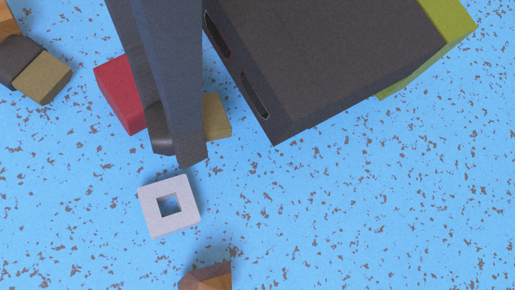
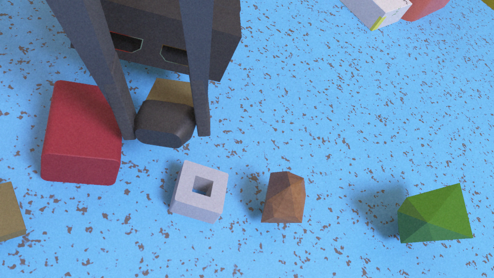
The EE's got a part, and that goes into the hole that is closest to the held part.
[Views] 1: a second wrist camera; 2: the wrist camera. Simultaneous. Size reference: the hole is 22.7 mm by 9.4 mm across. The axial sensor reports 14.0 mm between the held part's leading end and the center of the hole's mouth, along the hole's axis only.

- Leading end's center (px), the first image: (224,116)
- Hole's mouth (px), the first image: (253,96)
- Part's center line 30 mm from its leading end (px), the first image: (156,129)
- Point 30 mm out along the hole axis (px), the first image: (192,125)
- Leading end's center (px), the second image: (180,87)
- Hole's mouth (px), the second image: (184,57)
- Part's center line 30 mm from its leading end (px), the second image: (160,133)
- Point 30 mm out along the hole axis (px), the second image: (182,104)
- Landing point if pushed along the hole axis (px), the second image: (181,67)
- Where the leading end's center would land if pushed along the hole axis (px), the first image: (251,103)
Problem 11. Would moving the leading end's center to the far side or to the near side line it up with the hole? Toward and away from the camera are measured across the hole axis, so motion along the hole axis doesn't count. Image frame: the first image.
Near side
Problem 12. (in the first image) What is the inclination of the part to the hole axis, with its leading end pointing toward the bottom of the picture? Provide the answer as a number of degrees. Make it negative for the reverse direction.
14
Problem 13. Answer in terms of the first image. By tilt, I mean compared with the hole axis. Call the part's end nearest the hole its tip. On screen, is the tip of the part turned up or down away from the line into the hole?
down
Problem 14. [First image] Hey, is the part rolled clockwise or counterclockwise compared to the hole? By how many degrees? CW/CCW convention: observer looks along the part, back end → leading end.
Counterclockwise, 22°
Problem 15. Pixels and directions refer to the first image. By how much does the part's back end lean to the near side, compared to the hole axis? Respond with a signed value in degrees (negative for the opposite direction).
-5
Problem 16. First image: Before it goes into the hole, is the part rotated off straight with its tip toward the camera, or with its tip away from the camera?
It's rotated with its tip toward the camera.
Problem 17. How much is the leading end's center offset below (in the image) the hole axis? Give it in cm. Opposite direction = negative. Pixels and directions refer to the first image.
0.2
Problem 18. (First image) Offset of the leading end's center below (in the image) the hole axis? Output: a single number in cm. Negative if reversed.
0.2
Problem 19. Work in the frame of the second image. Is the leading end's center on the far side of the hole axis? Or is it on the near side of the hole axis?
Far side
